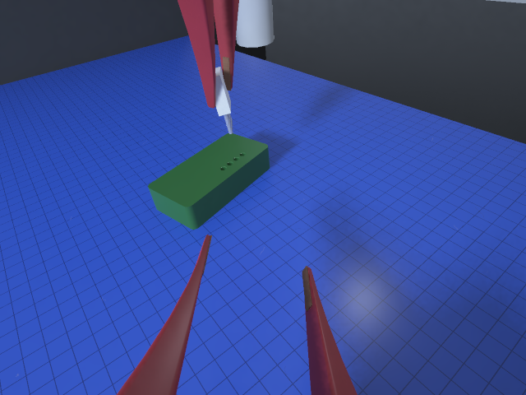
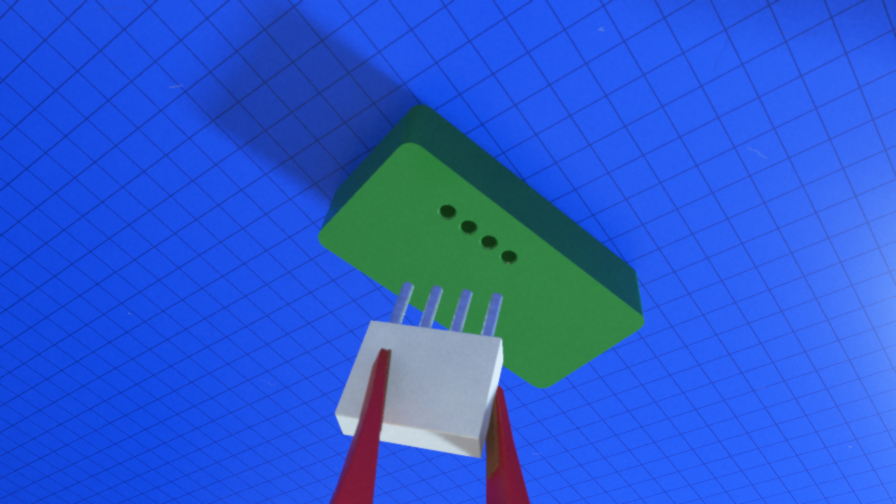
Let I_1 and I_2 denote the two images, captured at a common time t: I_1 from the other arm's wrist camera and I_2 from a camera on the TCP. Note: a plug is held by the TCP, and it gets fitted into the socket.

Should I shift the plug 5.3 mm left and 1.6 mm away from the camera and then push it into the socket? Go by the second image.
Not yet. That move goes the wrong way. Swing the plug's tail end 7 degrees right and 9 degrees toward the camera, pivoting on its leading end. Turn it 44 degrees clockwise, as seen from its tail end. Shift the plug 5.3 mm right and 1.6 mm away from the camera. Then slide it straight in.
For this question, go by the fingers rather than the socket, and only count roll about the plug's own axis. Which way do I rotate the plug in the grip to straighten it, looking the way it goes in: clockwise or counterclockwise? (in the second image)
clockwise
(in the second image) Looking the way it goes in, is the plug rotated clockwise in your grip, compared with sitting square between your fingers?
No
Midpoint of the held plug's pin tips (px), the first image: (231, 127)
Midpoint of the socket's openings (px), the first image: (233, 161)
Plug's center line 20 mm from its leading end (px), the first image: (223, 103)
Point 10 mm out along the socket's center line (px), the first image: (231, 150)
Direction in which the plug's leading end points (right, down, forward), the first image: [0.23, 0.83, 0.52]
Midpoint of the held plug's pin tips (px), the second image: (451, 291)
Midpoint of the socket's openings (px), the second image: (478, 235)
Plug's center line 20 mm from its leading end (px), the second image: (432, 353)
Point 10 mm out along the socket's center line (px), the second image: (475, 256)
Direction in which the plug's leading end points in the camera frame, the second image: [0.23, -0.72, 0.66]
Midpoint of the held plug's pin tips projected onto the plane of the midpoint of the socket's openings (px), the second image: (460, 228)
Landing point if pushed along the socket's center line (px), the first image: (235, 157)
